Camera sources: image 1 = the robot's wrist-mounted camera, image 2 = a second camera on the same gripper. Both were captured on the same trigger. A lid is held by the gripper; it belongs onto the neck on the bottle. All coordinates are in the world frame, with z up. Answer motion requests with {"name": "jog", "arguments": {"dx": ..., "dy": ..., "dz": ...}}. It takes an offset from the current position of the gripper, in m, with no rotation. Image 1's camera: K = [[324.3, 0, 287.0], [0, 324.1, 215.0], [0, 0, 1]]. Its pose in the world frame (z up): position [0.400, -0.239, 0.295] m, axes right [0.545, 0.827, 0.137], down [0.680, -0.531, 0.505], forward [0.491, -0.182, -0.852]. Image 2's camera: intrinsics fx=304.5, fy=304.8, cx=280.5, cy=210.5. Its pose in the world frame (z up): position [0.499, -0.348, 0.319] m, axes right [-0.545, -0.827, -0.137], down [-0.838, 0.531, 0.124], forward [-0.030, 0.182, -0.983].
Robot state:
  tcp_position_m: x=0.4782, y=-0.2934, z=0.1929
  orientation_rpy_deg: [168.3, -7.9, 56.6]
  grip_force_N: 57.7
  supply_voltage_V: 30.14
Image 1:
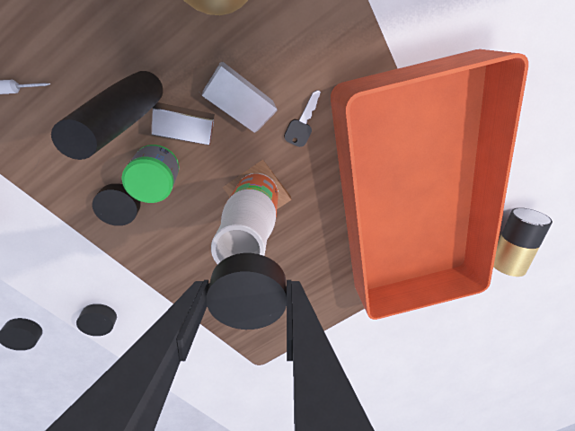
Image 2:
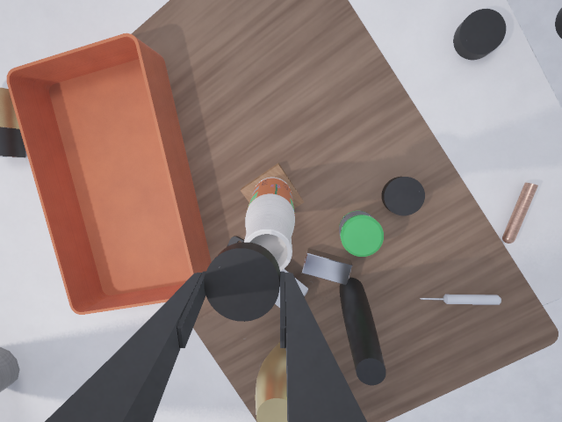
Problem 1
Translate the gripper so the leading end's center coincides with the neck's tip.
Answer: {"name": "jog", "arguments": {"dx": 0.0003, "dy": -0.0059, "dz": -0.0282}}
